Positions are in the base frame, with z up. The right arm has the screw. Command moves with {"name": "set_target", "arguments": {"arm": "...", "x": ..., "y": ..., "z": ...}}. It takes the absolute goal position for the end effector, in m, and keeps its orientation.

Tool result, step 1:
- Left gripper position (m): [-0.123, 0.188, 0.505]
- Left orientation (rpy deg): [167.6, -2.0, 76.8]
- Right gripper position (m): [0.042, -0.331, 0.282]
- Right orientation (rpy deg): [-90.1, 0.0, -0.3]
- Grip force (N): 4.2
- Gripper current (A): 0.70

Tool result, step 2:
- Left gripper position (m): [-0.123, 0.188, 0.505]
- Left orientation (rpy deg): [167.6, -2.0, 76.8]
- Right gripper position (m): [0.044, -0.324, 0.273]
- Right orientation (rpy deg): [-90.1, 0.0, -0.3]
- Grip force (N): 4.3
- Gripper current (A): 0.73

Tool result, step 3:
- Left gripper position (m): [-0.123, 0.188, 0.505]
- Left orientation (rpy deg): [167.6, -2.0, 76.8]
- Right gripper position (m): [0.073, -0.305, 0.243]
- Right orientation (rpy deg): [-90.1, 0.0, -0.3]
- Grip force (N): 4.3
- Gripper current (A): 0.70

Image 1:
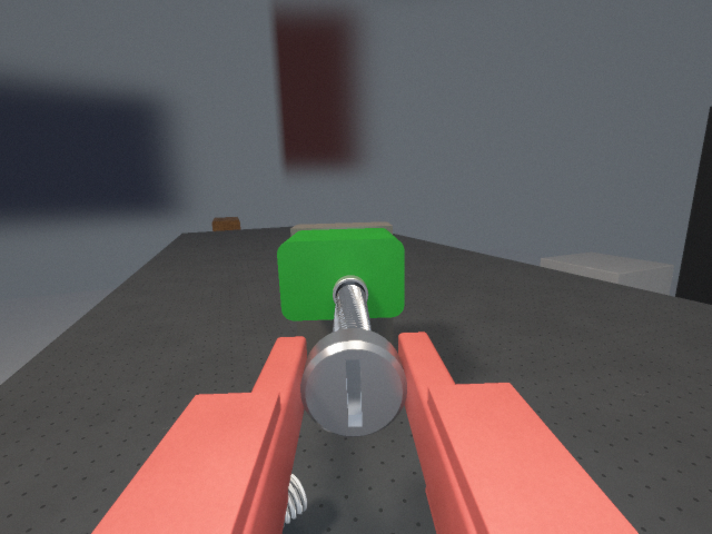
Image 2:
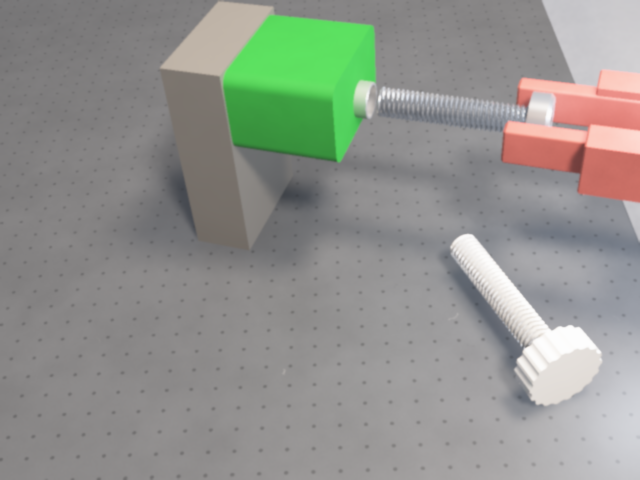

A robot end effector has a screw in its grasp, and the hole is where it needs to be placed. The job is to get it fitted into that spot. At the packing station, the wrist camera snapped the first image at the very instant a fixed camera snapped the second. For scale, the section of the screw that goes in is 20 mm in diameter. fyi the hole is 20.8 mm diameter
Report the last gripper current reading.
0.70 A
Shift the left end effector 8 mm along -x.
{"name": "set_target", "arguments": {"arm": "left", "x": -0.131, "y": 0.188, "z": 0.505}}
